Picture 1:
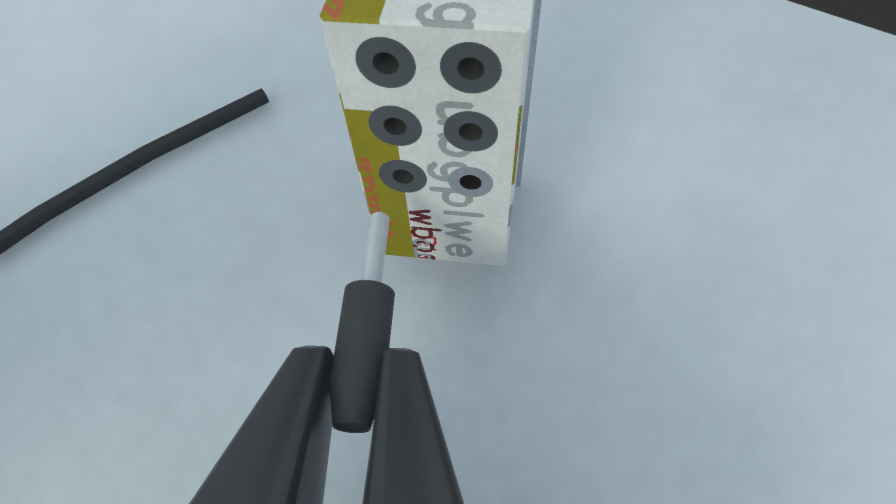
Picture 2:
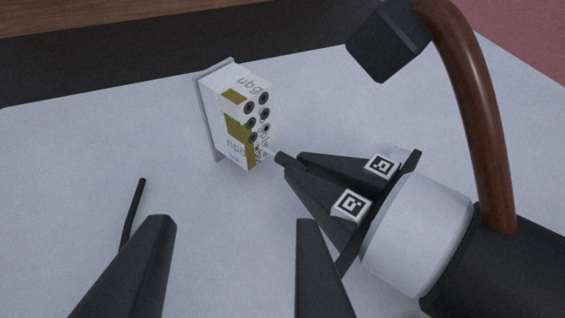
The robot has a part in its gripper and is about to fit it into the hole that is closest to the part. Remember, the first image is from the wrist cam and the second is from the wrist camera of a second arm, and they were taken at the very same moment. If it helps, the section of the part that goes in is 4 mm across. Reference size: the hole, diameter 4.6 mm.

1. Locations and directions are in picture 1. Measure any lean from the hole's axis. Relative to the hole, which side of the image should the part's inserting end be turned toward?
Right

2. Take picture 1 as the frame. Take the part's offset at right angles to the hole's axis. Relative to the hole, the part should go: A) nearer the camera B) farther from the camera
A

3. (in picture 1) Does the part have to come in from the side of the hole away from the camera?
Yes

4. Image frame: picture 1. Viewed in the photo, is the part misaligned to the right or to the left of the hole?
Left

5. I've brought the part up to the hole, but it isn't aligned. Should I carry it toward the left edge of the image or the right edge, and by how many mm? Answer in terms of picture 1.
The right edge, 3 mm

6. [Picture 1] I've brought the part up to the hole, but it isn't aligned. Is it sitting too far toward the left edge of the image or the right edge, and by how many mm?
The left edge, 3 mm
